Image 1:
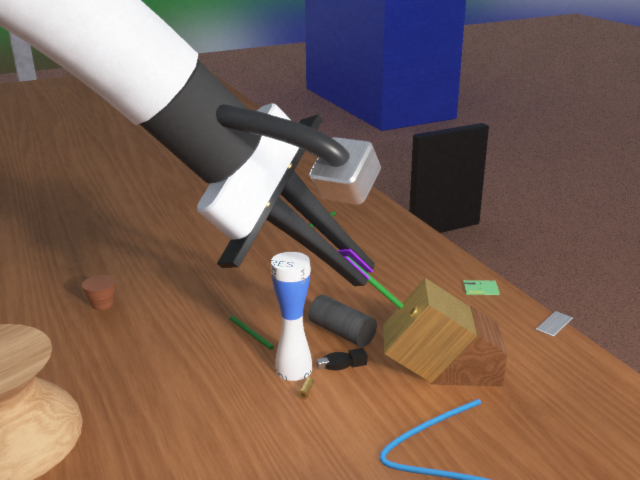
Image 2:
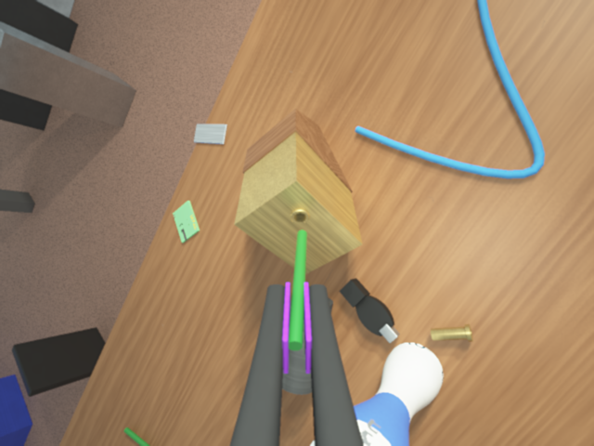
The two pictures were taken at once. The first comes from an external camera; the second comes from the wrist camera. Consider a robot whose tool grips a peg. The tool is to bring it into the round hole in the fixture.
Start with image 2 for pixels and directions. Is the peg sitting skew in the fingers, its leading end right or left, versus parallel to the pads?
Right
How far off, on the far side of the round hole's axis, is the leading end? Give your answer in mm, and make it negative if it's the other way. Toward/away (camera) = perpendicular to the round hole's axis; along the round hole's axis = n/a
2.6
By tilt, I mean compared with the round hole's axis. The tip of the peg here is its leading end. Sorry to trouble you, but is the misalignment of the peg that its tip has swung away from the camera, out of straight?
Yes
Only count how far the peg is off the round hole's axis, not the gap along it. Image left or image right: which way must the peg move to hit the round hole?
Image left
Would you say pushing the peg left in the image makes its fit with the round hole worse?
No
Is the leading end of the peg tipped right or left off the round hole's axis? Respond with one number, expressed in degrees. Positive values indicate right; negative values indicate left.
3
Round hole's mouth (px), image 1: (412, 310)
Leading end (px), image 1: (401, 306)
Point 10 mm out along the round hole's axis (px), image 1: (402, 304)
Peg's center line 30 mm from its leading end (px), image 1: (375, 283)
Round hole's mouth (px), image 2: (300, 217)
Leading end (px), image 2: (302, 234)
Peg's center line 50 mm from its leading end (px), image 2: (297, 315)
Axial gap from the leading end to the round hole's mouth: 9.0 mm
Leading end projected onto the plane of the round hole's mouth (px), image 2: (301, 221)
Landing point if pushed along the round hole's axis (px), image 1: (410, 312)
